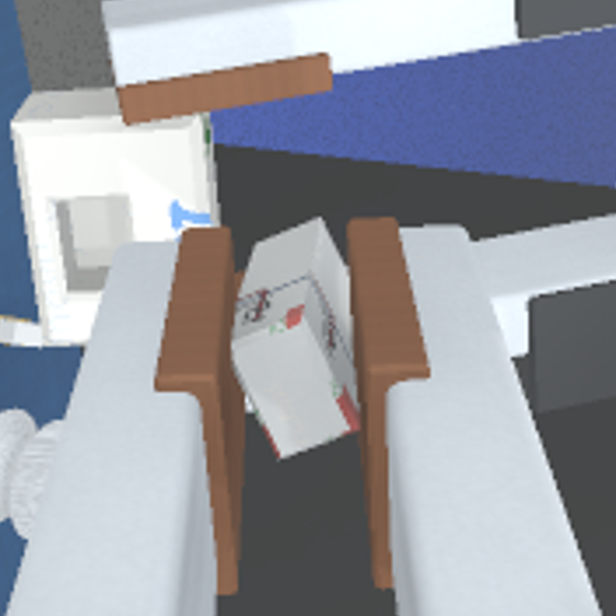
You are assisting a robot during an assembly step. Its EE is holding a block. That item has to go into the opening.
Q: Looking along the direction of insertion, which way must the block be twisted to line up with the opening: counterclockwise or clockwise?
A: clockwise
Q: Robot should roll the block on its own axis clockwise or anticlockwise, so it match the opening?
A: clockwise
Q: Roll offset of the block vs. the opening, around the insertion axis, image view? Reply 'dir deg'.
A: ccw 22
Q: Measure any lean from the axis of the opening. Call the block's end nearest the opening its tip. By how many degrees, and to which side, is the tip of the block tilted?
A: 6° to the right
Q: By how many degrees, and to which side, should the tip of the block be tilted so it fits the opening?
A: 6° to the left
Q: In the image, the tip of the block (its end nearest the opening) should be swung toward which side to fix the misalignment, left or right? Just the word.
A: left
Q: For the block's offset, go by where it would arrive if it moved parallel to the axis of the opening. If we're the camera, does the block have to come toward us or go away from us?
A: away from us
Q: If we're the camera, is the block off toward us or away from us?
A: toward us
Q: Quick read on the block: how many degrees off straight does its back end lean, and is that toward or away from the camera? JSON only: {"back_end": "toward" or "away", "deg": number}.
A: {"back_end": "toward", "deg": 5}
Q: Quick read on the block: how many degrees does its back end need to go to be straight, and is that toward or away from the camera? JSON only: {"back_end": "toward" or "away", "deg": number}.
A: {"back_end": "away", "deg": 5}
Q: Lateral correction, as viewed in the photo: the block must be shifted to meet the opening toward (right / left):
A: Left
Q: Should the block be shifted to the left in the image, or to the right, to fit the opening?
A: It should be shifted to the left.
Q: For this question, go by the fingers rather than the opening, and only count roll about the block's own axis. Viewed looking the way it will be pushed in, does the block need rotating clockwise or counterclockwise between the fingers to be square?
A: clockwise
